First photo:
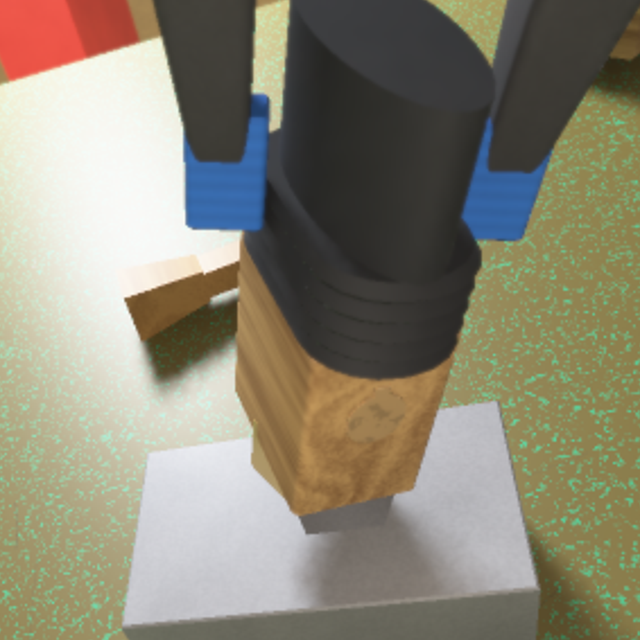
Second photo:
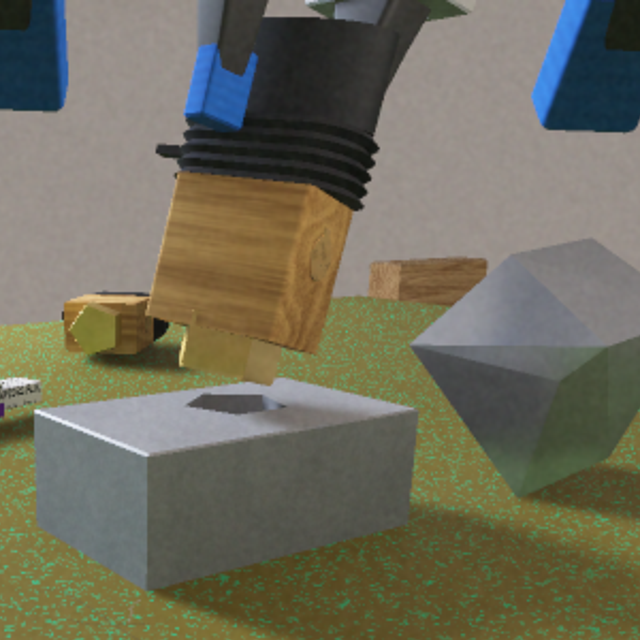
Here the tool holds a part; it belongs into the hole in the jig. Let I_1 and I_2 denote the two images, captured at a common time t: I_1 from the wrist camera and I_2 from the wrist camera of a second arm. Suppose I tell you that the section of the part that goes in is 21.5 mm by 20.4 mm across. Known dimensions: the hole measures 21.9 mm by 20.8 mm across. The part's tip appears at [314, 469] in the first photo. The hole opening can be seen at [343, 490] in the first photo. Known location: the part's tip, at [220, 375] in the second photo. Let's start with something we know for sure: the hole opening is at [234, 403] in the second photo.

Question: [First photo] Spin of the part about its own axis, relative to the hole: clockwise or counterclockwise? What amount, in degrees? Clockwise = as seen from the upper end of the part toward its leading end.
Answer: counterclockwise, 20°
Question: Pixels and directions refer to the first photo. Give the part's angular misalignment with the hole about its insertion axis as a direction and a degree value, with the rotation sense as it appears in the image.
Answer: anticlockwise 20 deg
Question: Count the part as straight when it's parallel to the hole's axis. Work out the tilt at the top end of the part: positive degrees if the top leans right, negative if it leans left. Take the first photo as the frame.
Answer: +15°
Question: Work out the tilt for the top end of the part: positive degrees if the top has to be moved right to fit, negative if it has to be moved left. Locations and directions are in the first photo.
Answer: -15°
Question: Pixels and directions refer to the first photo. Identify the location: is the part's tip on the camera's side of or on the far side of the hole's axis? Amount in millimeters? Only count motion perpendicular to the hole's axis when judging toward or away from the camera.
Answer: far side, 0.6 mm
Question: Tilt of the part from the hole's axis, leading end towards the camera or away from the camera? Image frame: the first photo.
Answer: away
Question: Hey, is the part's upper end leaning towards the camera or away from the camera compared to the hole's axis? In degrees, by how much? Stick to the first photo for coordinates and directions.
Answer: towards, 2°
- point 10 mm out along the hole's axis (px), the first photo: [335, 452]
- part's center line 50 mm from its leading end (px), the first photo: [357, 199]
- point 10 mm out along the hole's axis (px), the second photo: [236, 356]
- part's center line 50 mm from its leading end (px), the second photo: [279, 133]
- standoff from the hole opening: 6.5 mm
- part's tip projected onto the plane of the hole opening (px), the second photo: [219, 405]
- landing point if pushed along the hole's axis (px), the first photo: [320, 493]
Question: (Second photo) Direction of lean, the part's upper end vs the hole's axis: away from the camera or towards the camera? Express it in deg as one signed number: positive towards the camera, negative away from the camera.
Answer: -10
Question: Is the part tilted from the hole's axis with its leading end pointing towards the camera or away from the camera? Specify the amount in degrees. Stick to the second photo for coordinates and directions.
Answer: towards, 10°
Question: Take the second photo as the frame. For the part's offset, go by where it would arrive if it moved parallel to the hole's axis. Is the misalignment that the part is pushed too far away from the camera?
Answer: No
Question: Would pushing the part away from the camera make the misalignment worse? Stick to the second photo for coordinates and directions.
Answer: No
